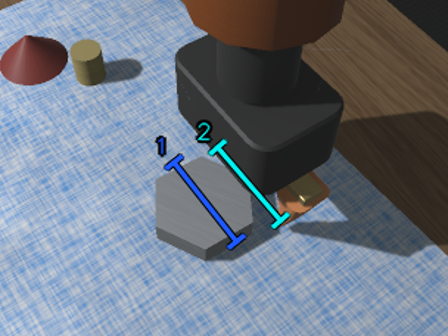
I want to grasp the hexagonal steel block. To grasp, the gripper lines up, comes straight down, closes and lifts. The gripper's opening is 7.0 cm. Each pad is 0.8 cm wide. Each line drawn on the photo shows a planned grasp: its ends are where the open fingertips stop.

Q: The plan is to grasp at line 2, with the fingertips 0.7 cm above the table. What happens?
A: A finger catches its edge, and pushes it aside.
